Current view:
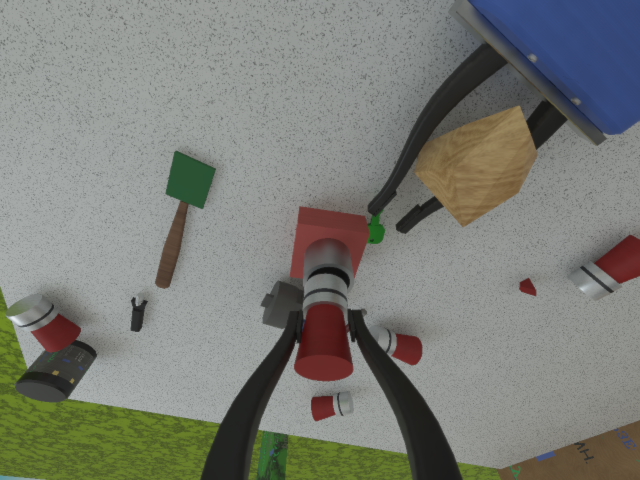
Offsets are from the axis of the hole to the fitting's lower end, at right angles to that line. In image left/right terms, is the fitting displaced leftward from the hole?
Yes
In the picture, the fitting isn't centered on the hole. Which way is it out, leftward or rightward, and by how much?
Leftward, 2.1 mm
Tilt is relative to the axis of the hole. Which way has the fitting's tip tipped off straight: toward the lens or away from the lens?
Toward the lens, by 5°.
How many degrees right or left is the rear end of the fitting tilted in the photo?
3° left.
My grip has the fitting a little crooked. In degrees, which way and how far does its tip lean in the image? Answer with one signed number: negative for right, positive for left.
-3°
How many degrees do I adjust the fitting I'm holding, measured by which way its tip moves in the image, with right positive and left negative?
-3°
